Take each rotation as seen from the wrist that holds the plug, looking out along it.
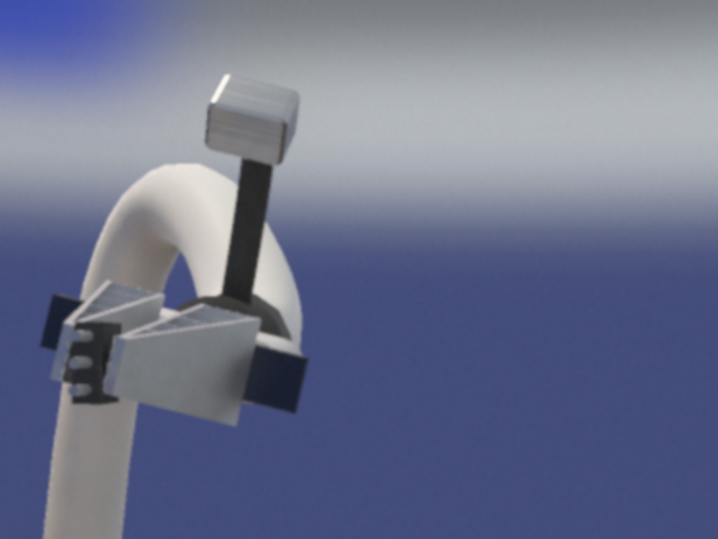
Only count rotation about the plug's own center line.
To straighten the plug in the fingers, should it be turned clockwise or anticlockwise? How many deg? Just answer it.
anticlockwise, 12.9°
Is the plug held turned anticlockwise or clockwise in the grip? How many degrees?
clockwise, 12.9°
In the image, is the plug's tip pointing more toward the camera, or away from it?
toward
